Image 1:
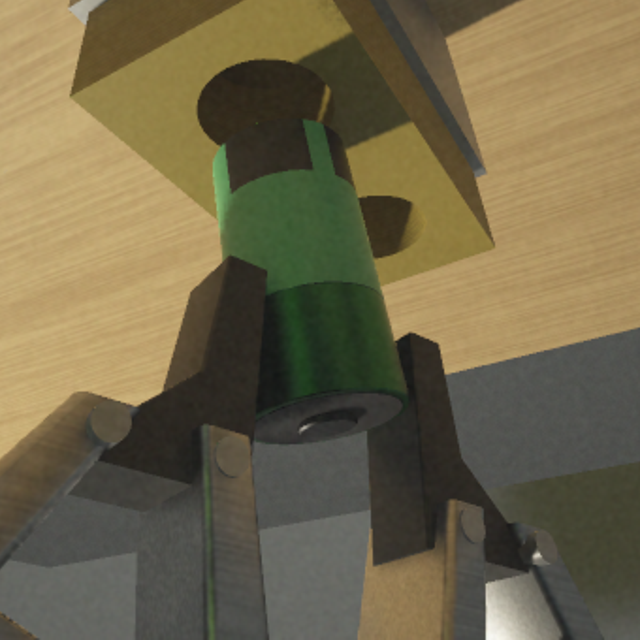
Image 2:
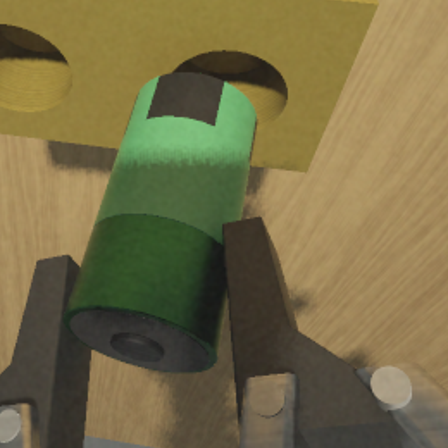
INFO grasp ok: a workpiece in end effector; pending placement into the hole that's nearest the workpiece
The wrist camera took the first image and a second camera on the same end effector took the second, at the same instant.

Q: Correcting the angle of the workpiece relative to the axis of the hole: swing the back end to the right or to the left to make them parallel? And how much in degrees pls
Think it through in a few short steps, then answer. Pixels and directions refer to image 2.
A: Leading end at (195, 114)
50 mm back along its center line: (138, 343)
If it were straight, that would be at (174, 345)
The difference has a component of 37.2 px to the left
At about 6.21 px/mm, that's 37.2 / 6.21 = 6.0 mm
Its back end leans asin(6.0 / 50) = 7° that way, so its leading end points to the right
So: 7° right

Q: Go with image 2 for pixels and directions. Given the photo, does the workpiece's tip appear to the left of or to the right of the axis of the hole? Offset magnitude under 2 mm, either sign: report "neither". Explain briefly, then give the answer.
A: Leading end at (195, 114), hole at (225, 96)
Gap along the axis ≈ 7.6 mm
Pushed straight in, it lands at (197, 89)
Its miss has a component of 28.0 px to the left
Scale that way ≈ 4.59 px/mm
Offset = 28.0 / 4.59 = 6.1 mm
So: left

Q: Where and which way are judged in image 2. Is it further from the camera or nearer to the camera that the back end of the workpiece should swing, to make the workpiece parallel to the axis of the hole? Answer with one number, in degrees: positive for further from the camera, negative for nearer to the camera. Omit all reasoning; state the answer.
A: -2

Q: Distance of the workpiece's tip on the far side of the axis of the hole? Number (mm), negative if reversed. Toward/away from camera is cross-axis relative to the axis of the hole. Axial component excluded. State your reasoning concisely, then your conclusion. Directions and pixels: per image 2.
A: Image 2: leading end at (195, 114), hole at (225, 96)
Image 1: leading end at (279, 161), hole at (266, 112)
Let g be the gap along the axis, d the offset away from image 2's camera, and s the offset to the right in image 2
s ≈ -6.1 mm
In image 2 it looks 4.1 mm out along the axis: 0.71 g + 0.7 d + 0.02 s = 4.1
In image 1 it looks 9.5 mm out along the axis: 0.7 g - 0.42 d - 0.58 s = 9.5
Solving: g = 7.5 mm, d = -1.6 mm
So: -1.6

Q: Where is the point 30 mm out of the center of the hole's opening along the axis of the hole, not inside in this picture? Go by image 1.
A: (270, 239)

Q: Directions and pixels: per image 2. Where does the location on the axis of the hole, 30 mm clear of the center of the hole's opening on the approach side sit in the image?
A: (219, 210)

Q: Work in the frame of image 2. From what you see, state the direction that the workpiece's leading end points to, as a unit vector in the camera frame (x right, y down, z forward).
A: [0.25, -0.77, 0.59]

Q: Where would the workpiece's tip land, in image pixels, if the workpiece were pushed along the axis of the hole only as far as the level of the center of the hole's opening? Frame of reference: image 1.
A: (277, 133)
